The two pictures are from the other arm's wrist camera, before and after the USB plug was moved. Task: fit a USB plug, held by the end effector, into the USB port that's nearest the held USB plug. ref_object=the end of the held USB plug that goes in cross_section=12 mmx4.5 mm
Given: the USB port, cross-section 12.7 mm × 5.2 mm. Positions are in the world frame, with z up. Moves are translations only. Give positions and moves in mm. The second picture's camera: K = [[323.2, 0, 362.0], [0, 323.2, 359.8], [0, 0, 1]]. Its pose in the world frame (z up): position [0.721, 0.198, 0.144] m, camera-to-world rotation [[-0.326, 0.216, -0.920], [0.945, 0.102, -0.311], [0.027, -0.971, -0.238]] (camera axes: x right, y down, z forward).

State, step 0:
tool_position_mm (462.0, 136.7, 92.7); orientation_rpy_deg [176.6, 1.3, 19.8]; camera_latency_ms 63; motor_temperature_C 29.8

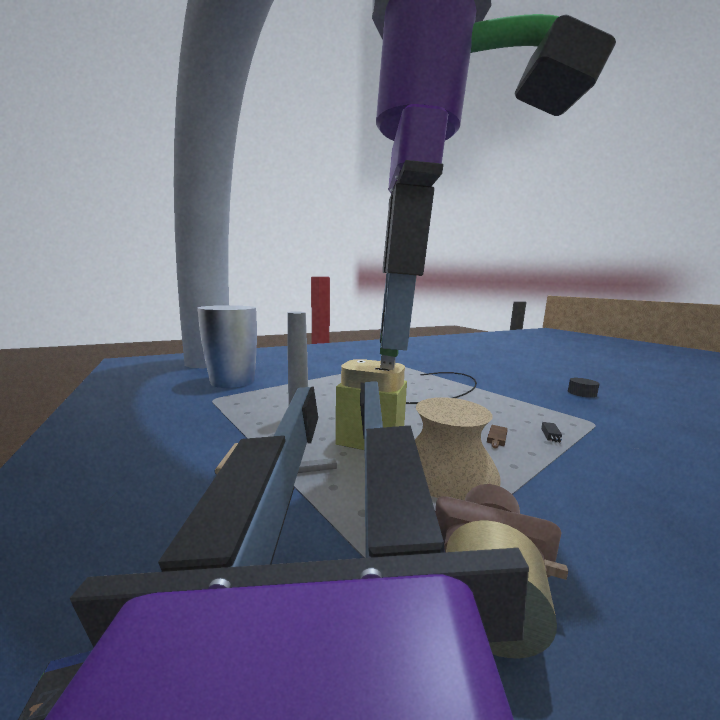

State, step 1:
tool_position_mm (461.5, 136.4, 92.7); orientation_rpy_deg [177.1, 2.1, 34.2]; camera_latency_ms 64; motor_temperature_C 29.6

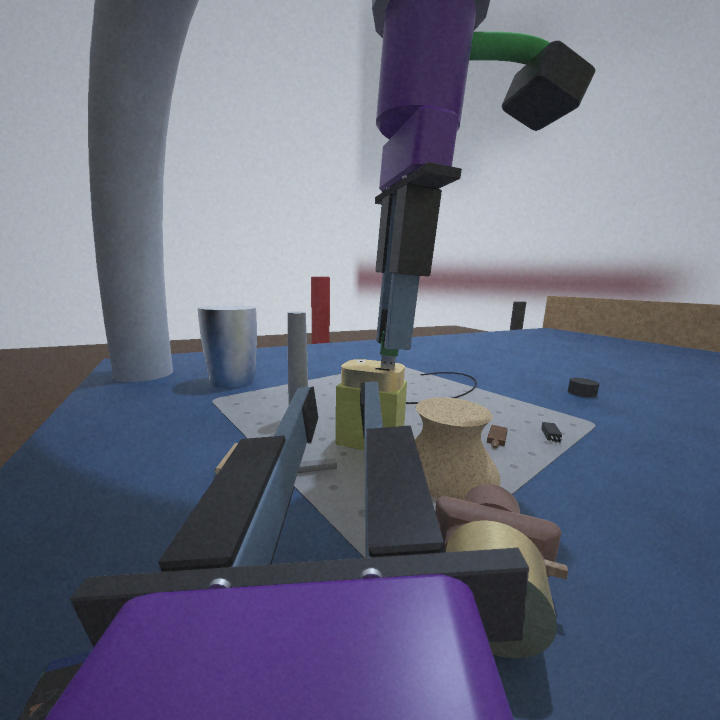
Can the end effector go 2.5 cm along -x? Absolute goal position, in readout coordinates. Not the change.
(436.5, 136.4, 92.7)
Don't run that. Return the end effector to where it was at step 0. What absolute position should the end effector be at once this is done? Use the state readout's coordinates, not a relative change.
(462.0, 136.7, 92.7)
